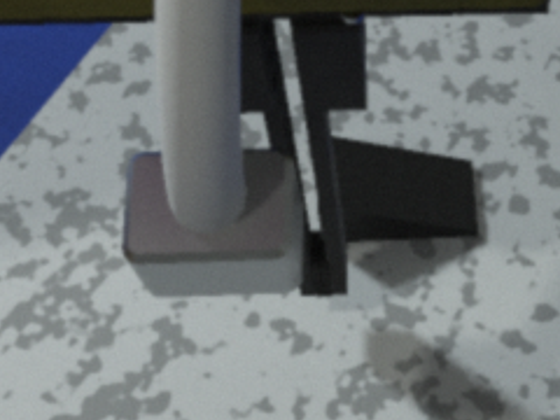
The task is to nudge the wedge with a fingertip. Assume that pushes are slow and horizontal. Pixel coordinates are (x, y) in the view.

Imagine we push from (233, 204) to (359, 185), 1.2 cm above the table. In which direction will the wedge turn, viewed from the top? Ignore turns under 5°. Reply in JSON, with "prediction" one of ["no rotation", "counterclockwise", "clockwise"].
{"prediction": "no rotation"}

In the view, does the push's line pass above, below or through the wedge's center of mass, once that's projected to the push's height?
Through it

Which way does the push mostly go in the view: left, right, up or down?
right
